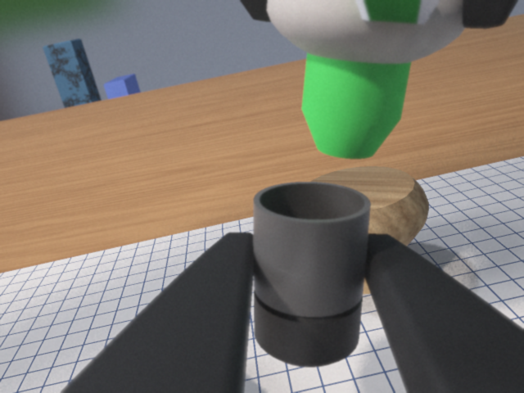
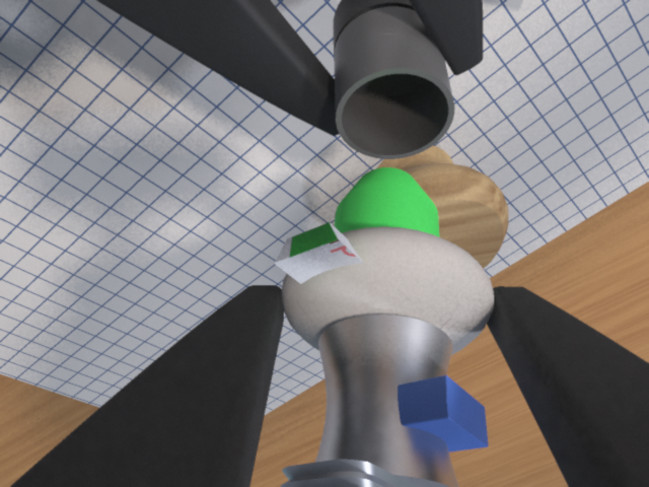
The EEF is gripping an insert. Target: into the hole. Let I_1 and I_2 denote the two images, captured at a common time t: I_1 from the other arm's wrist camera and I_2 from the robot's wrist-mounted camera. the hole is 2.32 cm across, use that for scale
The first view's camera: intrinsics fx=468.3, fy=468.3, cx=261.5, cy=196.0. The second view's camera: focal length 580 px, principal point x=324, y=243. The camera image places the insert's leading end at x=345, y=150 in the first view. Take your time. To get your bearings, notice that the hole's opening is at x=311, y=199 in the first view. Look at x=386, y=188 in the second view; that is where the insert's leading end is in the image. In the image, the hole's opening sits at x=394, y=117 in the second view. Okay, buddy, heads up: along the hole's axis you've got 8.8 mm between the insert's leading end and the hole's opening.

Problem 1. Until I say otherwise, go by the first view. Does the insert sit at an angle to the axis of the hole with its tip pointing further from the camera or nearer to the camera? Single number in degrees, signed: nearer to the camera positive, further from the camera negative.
-2
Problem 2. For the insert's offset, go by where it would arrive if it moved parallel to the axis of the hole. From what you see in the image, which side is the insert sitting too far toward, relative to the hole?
The right
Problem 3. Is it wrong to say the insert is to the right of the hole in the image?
No
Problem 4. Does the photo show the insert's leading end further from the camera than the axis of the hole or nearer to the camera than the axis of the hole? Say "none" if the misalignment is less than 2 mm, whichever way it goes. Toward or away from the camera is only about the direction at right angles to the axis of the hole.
Further
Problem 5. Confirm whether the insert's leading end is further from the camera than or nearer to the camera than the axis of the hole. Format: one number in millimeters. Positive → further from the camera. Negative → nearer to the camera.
+11.2
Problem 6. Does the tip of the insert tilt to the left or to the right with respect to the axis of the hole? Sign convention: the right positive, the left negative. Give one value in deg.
-4
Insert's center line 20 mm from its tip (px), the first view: x=357, y=62
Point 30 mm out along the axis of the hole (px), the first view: x=316, y=59
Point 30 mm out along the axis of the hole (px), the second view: x=407, y=226
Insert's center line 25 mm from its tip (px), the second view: x=385, y=280
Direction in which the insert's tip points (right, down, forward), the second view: [0.07, -0.80, 0.59]
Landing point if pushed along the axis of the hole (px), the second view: x=383, y=160
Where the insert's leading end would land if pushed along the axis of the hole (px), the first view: x=343, y=185
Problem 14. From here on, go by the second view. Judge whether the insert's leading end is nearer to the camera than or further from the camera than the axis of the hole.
Further
